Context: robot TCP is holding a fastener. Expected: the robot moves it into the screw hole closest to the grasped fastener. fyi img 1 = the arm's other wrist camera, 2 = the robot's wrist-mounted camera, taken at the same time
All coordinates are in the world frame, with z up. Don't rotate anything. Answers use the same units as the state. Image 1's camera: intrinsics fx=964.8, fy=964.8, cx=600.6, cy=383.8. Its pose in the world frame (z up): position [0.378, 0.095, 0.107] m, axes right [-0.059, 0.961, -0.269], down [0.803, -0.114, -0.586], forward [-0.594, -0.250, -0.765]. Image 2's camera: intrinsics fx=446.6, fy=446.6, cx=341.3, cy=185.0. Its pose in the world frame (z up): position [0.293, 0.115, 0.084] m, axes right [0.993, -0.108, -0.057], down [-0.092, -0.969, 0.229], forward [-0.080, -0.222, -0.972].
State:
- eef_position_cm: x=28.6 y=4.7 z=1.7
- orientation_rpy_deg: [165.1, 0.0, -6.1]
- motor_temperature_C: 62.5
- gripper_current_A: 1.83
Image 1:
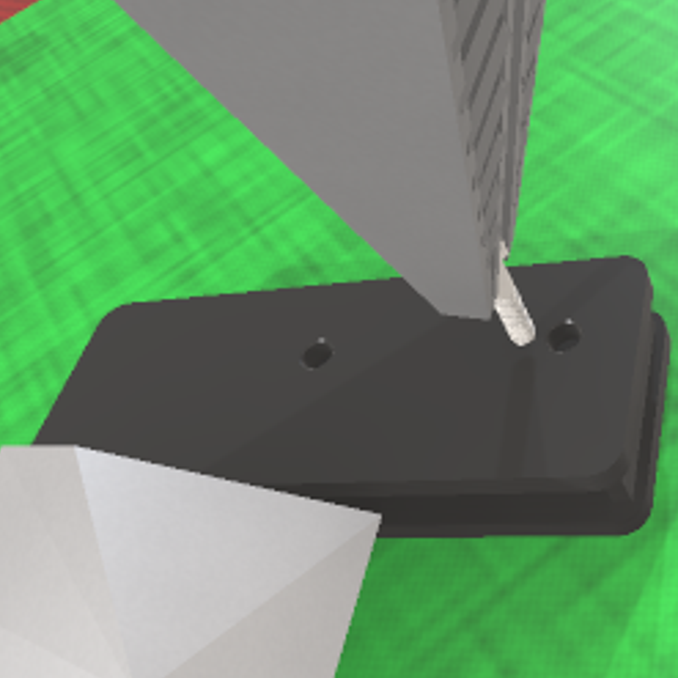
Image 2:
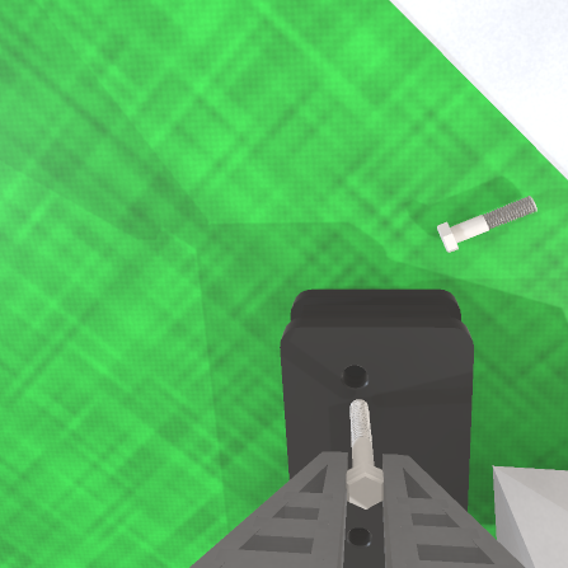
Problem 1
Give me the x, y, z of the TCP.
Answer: x=28.6 y=4.7 z=1.7
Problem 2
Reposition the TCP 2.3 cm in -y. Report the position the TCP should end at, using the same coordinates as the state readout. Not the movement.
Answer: x=28.6 y=2.4 z=1.7
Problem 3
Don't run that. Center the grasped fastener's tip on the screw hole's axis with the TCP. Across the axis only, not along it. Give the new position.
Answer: x=28.6 y=5.3 z=1.7
